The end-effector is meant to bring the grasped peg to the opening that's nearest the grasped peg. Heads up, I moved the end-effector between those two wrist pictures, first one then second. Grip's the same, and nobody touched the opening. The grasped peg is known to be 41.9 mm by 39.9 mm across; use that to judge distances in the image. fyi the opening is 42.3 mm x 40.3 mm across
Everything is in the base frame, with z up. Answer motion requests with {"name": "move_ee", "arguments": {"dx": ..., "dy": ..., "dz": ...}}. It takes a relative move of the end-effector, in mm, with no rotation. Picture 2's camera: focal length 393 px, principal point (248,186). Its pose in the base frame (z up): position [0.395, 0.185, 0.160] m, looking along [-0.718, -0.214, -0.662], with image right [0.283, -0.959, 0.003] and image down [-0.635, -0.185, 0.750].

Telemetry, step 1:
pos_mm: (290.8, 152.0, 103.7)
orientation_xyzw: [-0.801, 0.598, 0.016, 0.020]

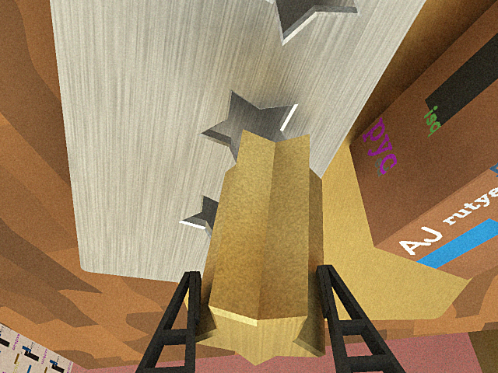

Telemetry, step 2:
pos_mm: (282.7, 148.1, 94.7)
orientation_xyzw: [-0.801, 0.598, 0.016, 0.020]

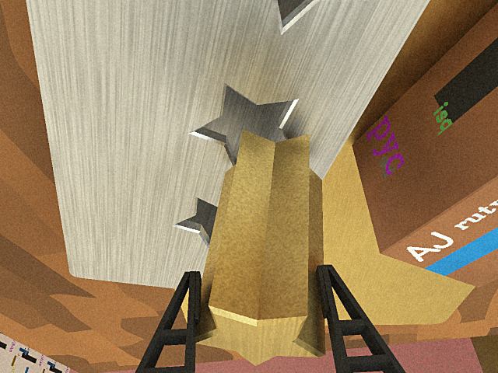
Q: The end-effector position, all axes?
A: (282.7, 148.1, 94.7)
